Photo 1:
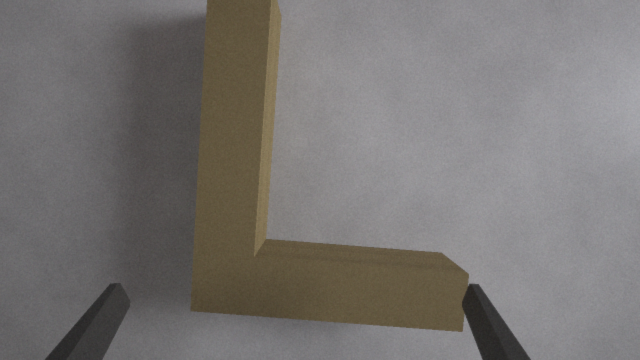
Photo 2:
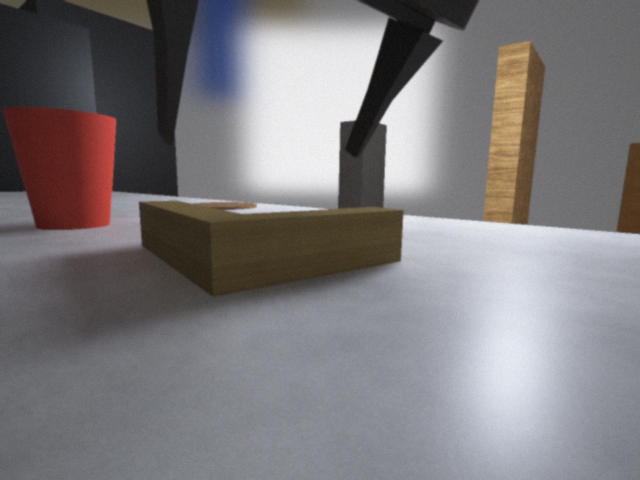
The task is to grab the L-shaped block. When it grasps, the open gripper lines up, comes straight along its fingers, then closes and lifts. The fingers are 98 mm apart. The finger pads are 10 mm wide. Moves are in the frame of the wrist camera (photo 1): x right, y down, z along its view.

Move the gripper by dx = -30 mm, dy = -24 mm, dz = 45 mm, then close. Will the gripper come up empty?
No
